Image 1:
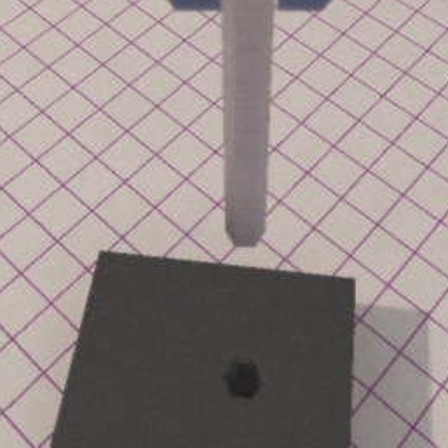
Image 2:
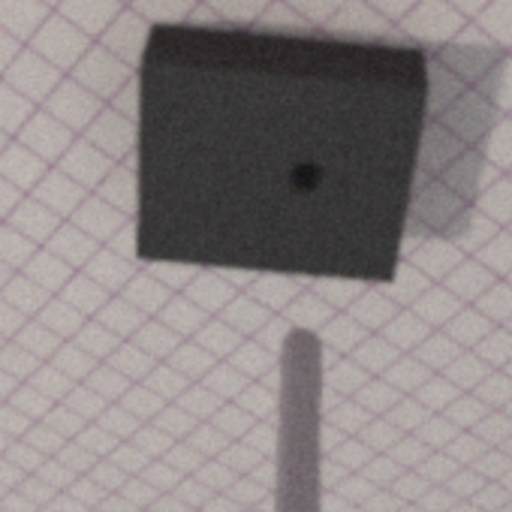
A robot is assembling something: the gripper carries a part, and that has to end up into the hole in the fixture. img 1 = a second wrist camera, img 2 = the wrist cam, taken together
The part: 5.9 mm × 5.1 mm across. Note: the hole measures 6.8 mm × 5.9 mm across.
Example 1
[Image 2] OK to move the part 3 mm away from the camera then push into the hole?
No. Roll the part 7° clockwise, as seen from its rear end. Then make that move, and guide it straight in.
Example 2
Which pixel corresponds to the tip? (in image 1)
(245, 232)
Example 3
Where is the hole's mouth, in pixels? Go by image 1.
(244, 378)
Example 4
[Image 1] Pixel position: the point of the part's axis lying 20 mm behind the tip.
(246, 154)
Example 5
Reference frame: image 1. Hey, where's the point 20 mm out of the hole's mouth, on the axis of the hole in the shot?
(244, 325)
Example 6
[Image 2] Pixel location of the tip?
(301, 339)
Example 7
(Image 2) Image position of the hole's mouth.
(307, 178)
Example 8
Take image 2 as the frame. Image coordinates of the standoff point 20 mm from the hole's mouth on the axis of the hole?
(305, 248)
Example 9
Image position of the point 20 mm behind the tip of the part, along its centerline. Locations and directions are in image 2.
(299, 442)
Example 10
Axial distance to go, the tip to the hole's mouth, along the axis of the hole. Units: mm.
44 mm
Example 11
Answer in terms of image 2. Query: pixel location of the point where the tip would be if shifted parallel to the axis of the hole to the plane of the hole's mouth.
(308, 166)
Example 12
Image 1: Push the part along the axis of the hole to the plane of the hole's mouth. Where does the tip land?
(245, 363)
